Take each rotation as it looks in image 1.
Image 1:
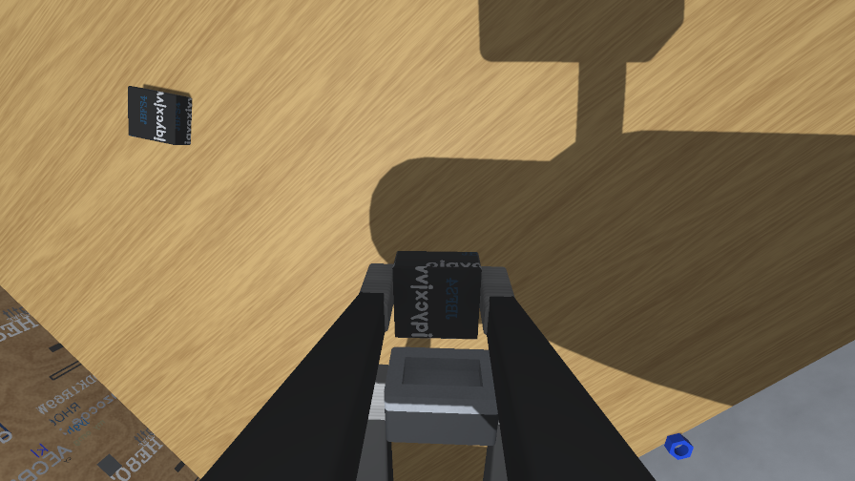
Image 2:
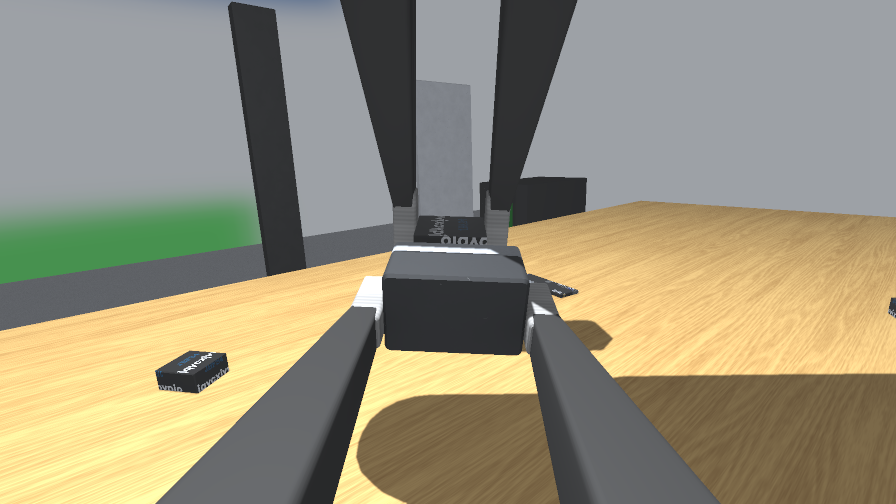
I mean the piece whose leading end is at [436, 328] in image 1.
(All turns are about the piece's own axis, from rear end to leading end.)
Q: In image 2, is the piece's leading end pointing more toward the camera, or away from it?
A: Toward
